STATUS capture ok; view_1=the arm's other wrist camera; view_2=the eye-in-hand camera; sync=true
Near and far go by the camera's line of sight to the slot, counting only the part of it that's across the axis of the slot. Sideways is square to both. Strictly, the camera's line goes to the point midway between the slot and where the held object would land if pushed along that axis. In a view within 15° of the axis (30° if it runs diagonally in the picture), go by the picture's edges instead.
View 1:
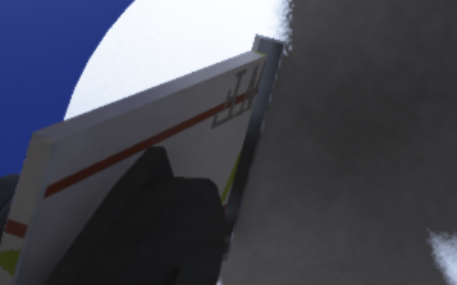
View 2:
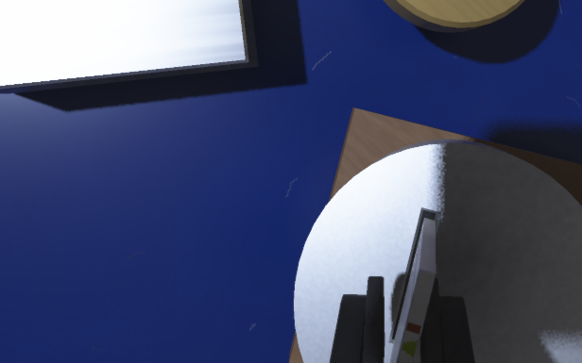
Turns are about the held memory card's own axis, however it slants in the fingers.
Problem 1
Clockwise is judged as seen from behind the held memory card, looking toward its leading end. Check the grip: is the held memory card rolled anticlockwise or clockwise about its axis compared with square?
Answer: clockwise
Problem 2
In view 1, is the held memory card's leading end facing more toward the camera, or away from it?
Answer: away
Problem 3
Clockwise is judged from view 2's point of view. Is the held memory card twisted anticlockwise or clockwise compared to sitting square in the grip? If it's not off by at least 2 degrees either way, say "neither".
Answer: clockwise
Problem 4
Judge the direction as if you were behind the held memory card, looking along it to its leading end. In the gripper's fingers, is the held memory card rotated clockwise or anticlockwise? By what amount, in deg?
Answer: clockwise, 14 degrees
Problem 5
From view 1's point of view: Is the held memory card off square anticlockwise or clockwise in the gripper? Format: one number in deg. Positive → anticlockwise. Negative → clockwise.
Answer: -14
